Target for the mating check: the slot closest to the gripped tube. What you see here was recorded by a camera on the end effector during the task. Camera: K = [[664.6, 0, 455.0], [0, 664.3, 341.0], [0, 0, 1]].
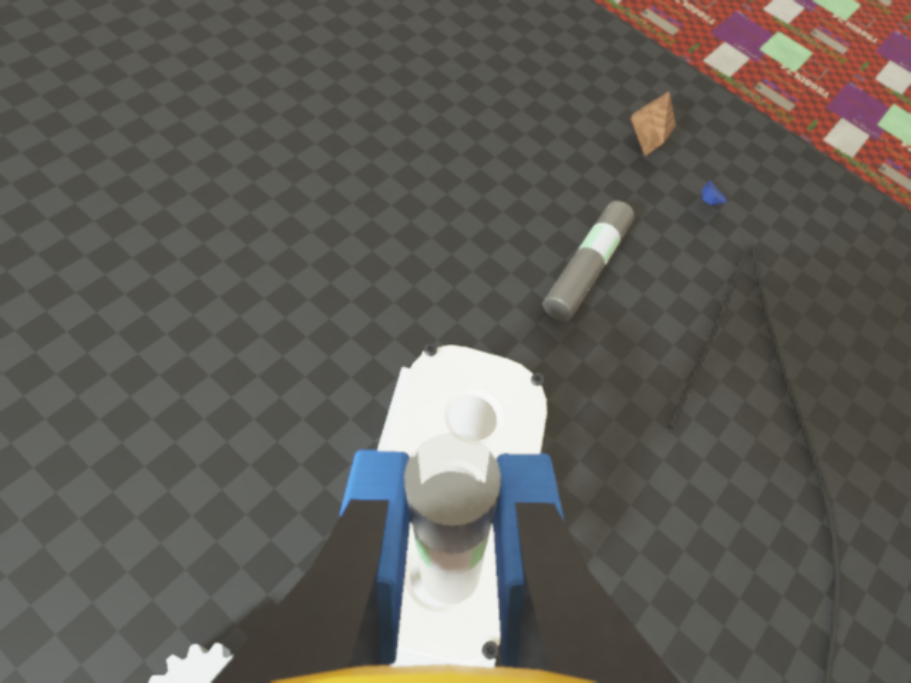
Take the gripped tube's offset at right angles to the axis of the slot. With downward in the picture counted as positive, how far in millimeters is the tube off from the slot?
+3.9 mm
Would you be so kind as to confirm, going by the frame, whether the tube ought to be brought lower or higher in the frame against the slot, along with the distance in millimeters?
Higher, 3.9 mm
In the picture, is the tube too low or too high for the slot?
It's too low in the picture.
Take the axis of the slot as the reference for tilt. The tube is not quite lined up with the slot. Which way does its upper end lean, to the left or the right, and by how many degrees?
To the left, 9°
